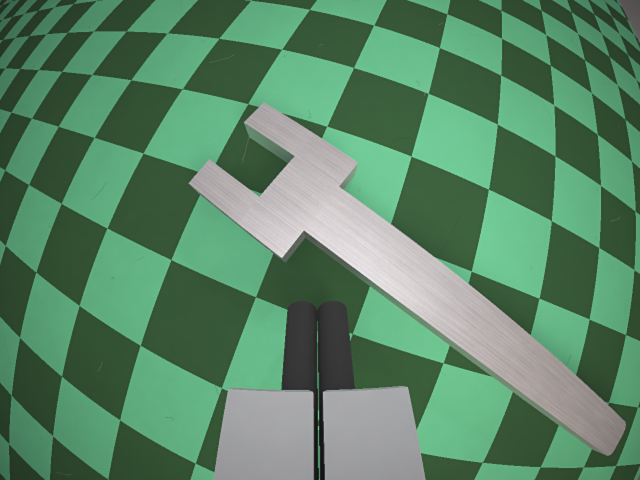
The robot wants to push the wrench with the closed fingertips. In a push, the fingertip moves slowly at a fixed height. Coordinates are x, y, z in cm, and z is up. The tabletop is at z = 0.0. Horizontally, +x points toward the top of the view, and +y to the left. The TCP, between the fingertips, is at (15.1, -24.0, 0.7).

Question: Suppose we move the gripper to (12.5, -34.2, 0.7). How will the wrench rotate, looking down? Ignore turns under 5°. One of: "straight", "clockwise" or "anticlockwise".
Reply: anticlockwise
